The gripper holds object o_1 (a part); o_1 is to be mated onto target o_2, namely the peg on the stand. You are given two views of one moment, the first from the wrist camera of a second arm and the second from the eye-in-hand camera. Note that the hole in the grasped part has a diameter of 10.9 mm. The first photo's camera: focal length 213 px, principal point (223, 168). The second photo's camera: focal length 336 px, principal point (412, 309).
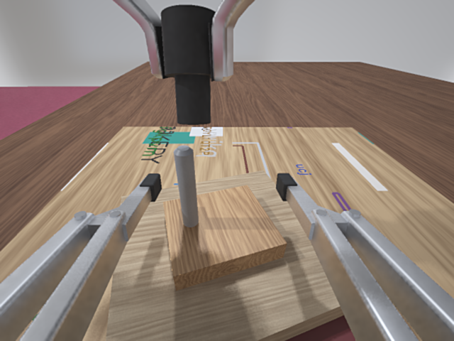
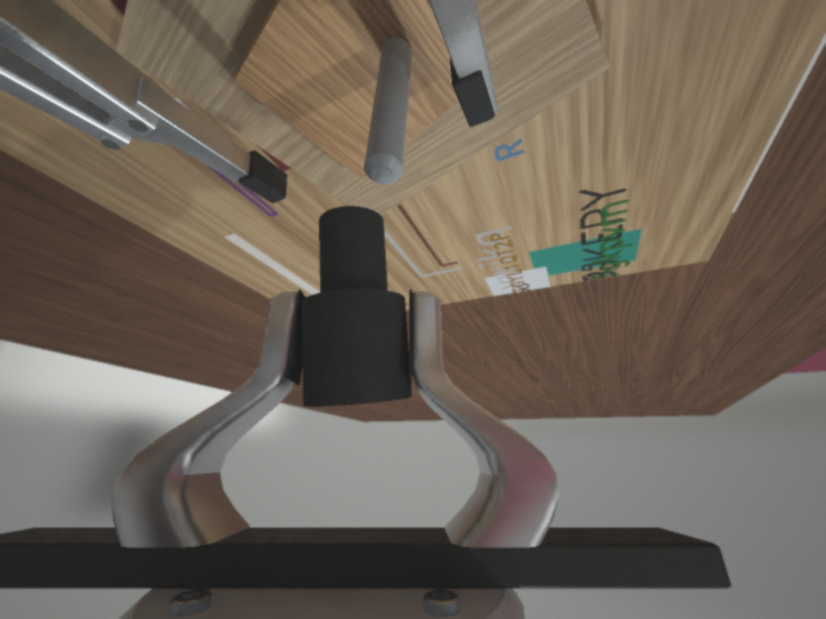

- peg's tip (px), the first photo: (183, 147)
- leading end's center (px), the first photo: (194, 123)
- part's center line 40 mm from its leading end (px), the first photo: (190, 26)
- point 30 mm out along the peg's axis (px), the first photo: (176, 87)
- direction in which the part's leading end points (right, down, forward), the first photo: [-0.01, 0.95, 0.30]
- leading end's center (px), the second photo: (351, 221)
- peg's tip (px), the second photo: (382, 175)
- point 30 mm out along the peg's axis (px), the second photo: (371, 273)
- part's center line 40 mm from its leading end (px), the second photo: (358, 384)
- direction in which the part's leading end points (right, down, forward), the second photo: [-0.07, -0.98, 0.19]
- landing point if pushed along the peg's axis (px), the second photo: (358, 179)
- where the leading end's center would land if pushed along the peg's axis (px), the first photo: (196, 149)
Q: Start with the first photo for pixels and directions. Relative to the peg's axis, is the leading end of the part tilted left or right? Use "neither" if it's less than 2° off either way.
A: left
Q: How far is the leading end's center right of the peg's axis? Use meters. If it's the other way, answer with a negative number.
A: 0.0065
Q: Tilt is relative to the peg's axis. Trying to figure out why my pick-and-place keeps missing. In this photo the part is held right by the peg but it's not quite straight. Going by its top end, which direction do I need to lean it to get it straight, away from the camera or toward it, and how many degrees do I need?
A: Toward the camera, 15°
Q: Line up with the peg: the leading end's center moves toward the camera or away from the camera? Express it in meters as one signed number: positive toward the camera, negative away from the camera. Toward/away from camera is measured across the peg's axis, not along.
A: -0.0024
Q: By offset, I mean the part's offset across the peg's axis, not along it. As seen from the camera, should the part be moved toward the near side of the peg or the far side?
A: far
